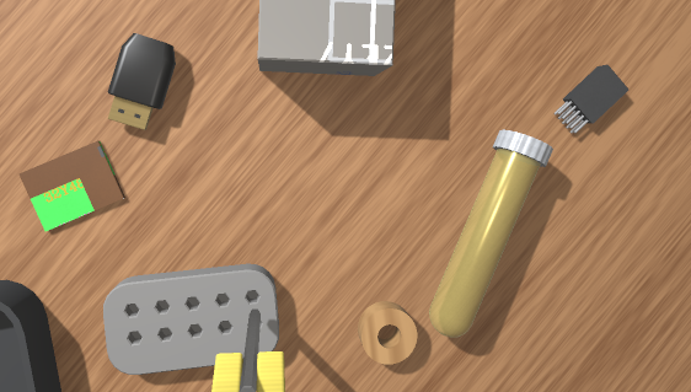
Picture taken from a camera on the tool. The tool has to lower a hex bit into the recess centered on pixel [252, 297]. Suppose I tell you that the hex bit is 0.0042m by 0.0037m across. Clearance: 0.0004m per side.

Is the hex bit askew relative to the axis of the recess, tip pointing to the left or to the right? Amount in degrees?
0.0°
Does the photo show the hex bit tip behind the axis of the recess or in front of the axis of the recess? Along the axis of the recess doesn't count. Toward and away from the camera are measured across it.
behind
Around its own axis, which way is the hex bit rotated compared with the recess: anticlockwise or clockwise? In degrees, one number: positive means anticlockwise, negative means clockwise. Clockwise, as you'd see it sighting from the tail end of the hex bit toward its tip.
-4.8
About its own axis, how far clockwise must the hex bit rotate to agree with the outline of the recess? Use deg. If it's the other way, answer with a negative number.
-4.8
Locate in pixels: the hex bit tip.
[255, 313]
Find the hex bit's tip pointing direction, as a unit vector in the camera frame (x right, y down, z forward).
[-0.07, -0.02, 1.00]
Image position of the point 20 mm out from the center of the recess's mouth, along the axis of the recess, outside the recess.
[250, 316]
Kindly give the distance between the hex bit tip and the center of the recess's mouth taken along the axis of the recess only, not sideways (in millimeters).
6.5 mm
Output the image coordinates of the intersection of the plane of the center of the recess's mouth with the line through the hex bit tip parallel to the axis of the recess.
[255, 307]
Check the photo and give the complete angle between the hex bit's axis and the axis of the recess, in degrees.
0.0°
